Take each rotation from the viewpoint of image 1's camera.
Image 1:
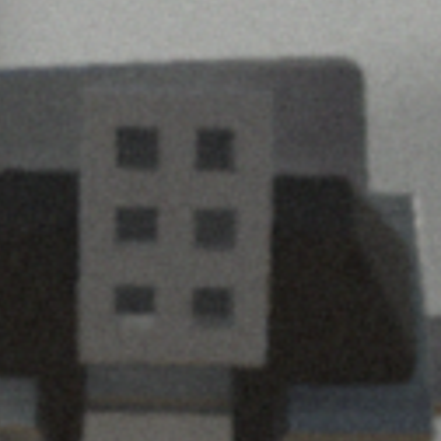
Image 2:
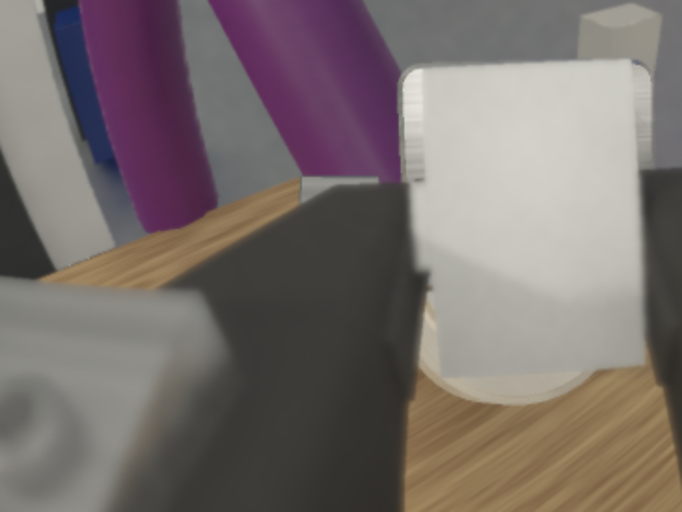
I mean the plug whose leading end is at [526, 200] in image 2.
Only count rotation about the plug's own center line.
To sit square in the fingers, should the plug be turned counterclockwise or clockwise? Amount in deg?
0.0 degrees
